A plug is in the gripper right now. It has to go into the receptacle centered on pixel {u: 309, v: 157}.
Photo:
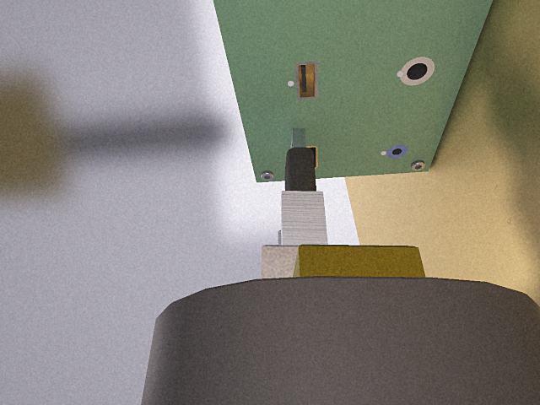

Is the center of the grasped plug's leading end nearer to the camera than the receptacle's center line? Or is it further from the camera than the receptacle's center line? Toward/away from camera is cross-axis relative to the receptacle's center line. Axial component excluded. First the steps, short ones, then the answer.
Tip at (297, 139), receptacle at (309, 157)
Gap along the axis ≈ 1.1 mm
Pushed straight in, it lands at (297, 137)
Its miss has a component of 21.7 px nearer to the camera
Scale that way ≈ 1.73 px/mm
Offset = 21.7 / 1.73 = 12.5 mm
So: Nearer
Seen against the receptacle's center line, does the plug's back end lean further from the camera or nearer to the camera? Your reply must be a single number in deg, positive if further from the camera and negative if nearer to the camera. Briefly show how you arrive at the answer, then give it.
Tip at (297, 139)
20 mm back along its center line: (299, 181)
If it were straight, that would be at (299, 181)
The difference has a component of 0.0 px further from the camera
At about 1.74 px/mm, that's 0.0 / 1.74 = 0.0 mm
Its back end leans asin(0.0 / 20) = 0° that way
So: 0
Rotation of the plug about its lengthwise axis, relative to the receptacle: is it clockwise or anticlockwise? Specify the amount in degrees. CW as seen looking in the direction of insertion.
Clockwise, 8°
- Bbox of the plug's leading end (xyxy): [290, 127, 304, 150]
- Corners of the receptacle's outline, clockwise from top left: (303, 147), (315, 147), (316, 167), (304, 168)
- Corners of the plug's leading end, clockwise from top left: (292, 127), (304, 127), (301, 150), (290, 149)
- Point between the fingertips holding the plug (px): (298, 215)
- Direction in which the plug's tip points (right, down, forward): [0.00, -0.83, 0.55]
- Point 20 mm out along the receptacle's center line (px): (312, 198)
